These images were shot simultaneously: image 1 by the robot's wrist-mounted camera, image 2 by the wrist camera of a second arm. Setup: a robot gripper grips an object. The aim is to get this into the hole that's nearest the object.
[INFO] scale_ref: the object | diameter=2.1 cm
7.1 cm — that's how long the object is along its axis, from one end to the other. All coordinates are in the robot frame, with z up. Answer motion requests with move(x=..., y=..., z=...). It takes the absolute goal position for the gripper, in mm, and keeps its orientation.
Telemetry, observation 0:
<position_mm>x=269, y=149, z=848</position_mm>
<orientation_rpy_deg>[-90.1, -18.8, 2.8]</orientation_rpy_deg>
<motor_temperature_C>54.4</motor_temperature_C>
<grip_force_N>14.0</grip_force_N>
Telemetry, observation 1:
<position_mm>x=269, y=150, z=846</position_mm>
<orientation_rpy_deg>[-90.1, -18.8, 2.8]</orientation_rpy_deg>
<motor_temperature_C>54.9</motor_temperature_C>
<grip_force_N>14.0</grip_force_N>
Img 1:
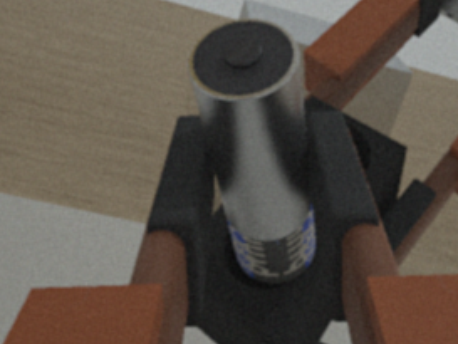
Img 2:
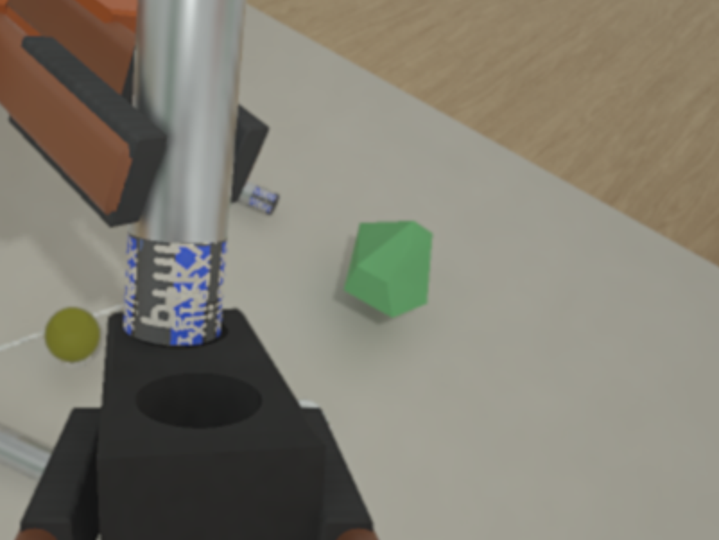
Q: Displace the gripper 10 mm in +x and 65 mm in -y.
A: move(x=279, y=85, z=846)
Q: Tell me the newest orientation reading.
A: [-90.1, -18.8, 2.8]
